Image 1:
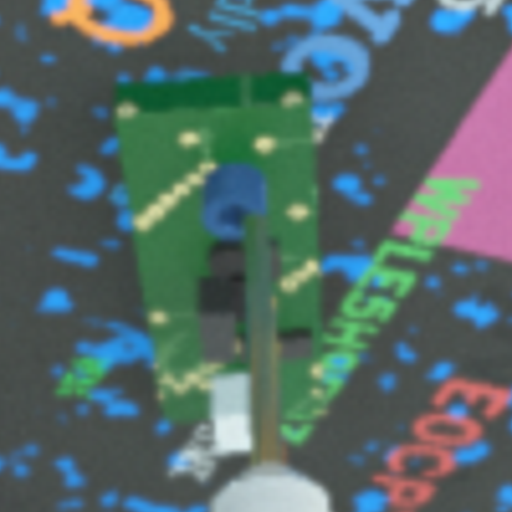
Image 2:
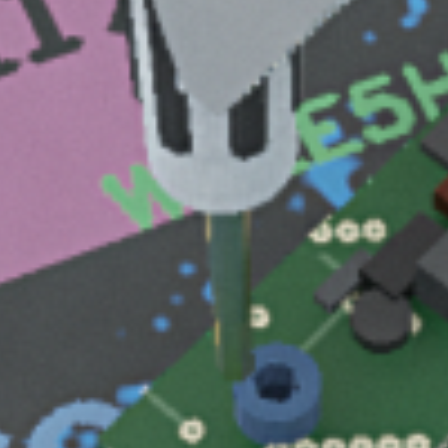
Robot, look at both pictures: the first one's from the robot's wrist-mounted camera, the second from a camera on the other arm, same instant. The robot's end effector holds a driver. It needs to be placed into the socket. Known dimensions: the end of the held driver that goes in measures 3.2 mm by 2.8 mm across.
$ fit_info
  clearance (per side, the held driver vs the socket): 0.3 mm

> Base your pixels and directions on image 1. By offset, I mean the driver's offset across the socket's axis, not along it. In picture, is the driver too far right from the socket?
Yes
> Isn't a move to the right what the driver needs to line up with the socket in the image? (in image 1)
No
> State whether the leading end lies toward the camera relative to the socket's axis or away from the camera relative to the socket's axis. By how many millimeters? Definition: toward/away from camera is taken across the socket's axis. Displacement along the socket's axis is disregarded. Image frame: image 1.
toward, 2.3 mm
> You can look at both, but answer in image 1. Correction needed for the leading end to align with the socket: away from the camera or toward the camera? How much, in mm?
away, 2.3 mm
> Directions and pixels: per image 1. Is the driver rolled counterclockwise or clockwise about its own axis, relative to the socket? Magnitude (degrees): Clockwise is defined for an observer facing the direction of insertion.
Unclear from this view: somewhere between 6 deg clockwise and 24 deg counterclockwise. A closer look or another angle would help.
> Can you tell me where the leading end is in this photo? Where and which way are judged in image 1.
[256, 220]
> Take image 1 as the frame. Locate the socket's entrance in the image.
[234, 217]
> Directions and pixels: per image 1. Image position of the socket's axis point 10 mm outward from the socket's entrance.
[237, 289]
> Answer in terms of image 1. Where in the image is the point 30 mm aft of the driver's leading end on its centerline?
[268, 472]
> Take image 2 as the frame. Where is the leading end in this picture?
[236, 368]
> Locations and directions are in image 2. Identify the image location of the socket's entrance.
[277, 382]
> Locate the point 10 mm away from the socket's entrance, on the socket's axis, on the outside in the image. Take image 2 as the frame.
[275, 324]
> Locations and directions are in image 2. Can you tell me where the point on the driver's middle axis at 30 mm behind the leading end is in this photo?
[224, 175]
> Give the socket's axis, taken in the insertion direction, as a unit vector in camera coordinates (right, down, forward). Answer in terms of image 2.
[-0.02, 0.47, 0.88]
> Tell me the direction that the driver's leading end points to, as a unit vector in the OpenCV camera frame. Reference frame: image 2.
[-0.02, 0.47, 0.88]
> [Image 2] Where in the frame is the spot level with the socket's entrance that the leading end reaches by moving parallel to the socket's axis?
[237, 382]
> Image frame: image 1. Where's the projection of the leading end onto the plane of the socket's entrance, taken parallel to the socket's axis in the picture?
[255, 202]
